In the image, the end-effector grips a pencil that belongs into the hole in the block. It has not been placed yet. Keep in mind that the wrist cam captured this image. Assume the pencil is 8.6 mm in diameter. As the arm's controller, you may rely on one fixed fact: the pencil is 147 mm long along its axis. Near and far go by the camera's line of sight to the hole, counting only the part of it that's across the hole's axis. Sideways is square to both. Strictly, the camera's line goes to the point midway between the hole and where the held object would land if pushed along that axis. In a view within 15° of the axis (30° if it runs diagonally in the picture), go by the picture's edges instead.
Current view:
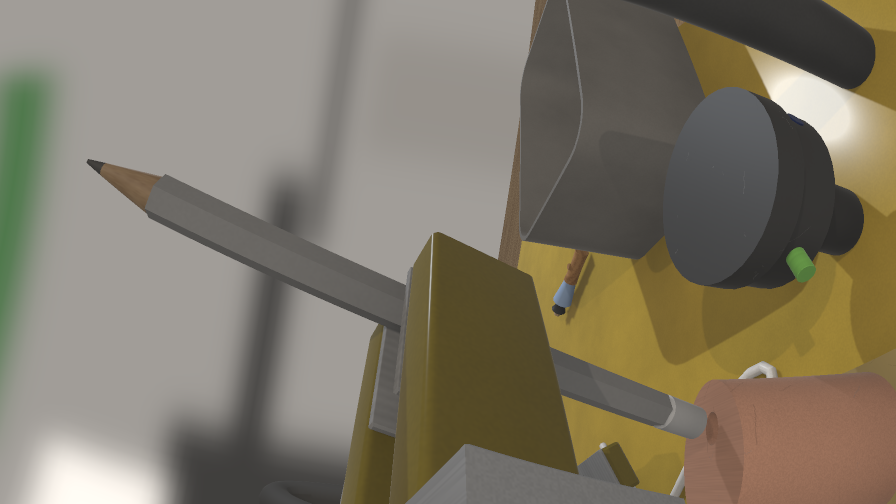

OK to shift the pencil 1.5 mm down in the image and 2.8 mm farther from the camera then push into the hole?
No. Tilt the pencil's tail end 13 deg down in the image and 31 deg farther from the camera, pivoting on its leading end. Then make that move, and guide it straight in.
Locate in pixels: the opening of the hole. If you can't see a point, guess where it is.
(711, 428)
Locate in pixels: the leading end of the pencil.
(696, 423)
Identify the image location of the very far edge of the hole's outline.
(705, 428)
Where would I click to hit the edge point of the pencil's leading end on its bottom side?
(694, 436)
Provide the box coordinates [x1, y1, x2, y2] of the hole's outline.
[706, 411, 718, 445]
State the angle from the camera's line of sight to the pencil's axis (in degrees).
41 deg
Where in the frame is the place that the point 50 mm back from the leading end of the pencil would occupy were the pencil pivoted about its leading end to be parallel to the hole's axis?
(503, 420)
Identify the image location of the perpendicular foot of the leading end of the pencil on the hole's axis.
(692, 429)
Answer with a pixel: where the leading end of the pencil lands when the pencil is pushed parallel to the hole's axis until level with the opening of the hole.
(715, 422)
